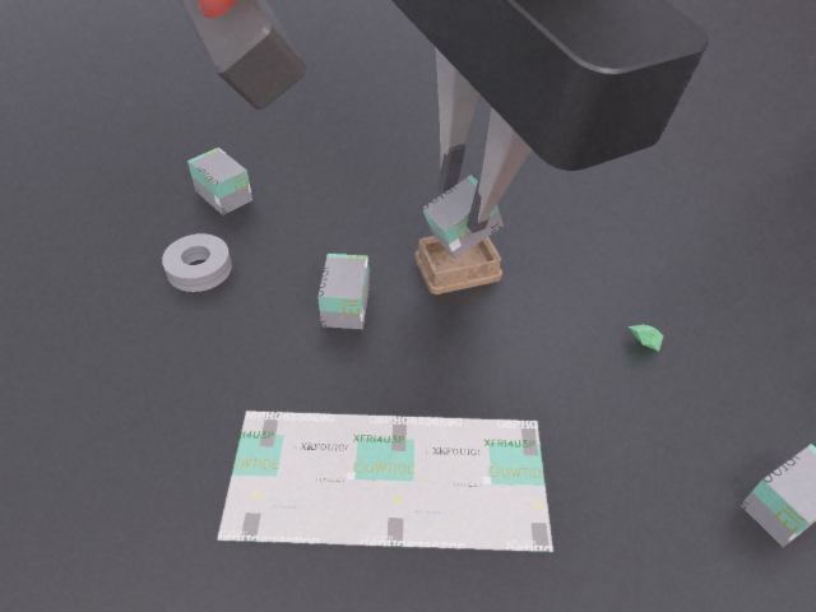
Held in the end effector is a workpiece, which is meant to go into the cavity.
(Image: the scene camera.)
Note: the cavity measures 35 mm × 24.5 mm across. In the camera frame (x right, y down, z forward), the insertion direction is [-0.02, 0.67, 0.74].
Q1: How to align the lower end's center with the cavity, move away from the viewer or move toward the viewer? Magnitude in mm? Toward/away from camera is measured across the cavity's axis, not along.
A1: away, 3.2 mm
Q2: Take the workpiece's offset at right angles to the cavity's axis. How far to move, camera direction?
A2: 3.2 mm away from the camera.
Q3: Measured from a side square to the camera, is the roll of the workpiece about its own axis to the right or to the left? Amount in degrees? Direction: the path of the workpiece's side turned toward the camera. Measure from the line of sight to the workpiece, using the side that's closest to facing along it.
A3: right, 18.8 deg
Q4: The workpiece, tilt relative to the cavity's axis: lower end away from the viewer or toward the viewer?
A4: away
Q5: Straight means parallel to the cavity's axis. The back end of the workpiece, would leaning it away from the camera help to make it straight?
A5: Yes
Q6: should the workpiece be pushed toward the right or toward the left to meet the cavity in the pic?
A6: toward the left
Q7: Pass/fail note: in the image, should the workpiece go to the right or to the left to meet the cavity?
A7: To the left
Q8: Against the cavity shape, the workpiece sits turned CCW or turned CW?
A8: CCW
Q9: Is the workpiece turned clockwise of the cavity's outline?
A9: No.
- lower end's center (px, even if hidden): [468, 231]
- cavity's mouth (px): [459, 249]
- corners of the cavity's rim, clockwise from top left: [425, 241], [479, 231], [494, 257], [438, 269]
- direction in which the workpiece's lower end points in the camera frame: [0.30, 0.54, 0.79]
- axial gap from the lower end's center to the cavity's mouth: 17.7 mm
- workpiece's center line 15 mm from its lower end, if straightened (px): [470, 211]
